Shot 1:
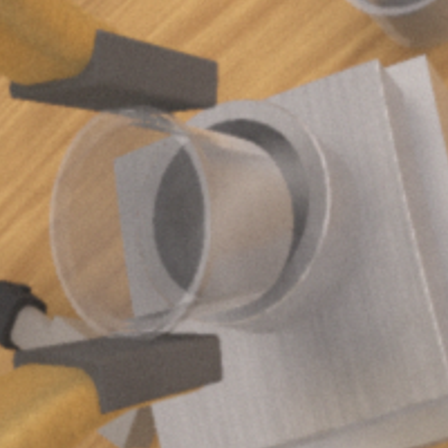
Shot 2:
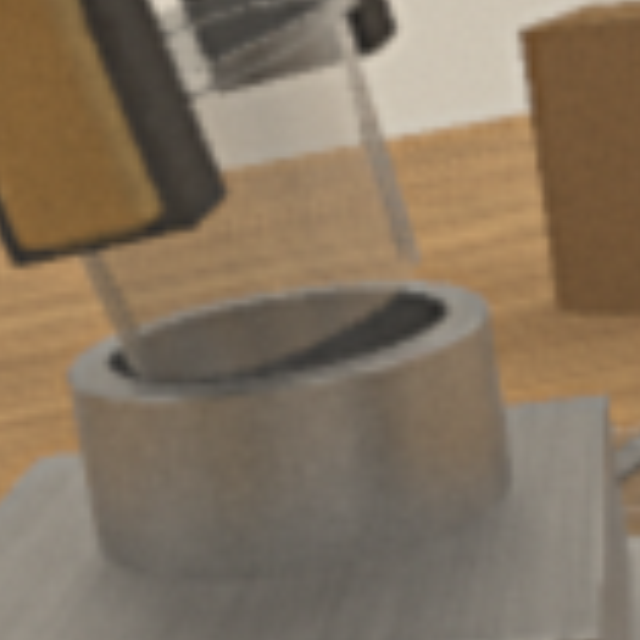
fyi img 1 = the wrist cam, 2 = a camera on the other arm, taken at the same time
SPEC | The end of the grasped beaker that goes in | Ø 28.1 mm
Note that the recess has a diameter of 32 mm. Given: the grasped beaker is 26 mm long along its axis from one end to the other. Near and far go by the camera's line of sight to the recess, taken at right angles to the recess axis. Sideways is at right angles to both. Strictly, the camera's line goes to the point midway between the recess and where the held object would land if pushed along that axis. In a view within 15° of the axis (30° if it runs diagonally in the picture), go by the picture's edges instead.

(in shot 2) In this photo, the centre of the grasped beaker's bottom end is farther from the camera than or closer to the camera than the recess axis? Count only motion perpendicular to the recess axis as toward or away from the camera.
closer

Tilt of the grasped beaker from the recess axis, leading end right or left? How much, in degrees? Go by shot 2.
right, 12.2°

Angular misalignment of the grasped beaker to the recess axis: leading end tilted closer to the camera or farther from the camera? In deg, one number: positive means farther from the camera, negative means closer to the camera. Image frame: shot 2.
6.6

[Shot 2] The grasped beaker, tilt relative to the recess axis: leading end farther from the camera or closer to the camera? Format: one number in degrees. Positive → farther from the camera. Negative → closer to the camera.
6.6

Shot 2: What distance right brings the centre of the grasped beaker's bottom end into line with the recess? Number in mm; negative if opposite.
-0.1
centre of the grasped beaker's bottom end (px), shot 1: x=225, y=222
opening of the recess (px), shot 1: x=227, y=208
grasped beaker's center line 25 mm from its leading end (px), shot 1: x=127, y=222
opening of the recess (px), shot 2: x=278, y=333
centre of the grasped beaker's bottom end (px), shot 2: x=274, y=304
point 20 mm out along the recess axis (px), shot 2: x=244, y=122
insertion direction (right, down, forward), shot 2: [0.15, 0.98, 0.15]
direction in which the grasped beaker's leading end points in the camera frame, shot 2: [0.34, 0.90, 0.27]
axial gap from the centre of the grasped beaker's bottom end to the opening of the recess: 3.5 mm
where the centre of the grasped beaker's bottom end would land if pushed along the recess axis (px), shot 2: x=280, y=341
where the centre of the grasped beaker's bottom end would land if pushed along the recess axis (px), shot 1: x=234, y=226
